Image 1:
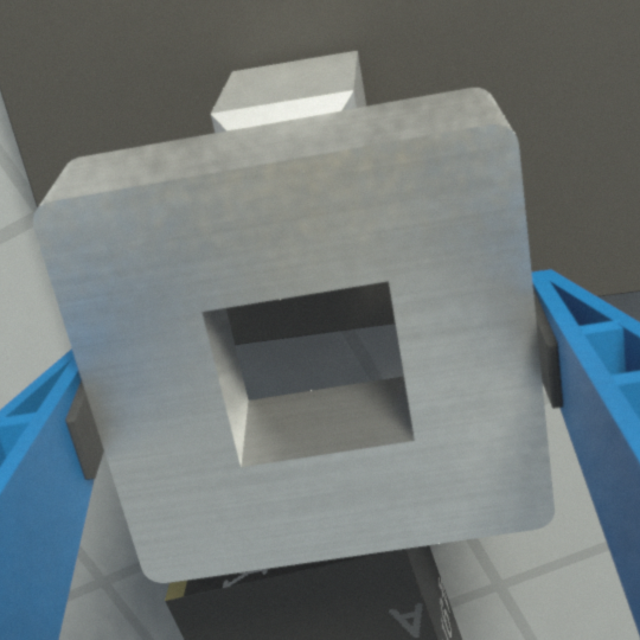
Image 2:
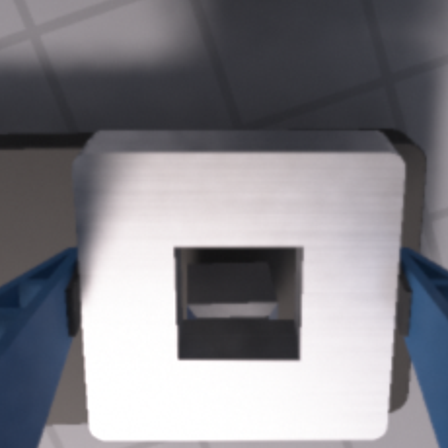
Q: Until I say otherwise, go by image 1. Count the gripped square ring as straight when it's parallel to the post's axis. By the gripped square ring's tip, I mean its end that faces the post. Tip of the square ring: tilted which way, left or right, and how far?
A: 3° to the left
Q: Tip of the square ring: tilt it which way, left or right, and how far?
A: 3° to the right
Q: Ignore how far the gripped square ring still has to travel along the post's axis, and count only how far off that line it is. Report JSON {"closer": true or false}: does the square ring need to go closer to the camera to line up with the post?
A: {"closer": true}
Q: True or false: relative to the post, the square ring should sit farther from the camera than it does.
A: False
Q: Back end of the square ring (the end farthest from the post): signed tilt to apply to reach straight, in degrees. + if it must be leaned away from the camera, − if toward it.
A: 2°
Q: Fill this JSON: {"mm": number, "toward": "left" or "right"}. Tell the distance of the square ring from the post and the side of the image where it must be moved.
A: {"mm": 5.6, "toward": "left"}
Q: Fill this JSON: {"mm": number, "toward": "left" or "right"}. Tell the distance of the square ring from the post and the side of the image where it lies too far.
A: {"mm": 5.6, "toward": "right"}
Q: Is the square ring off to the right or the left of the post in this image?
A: The right
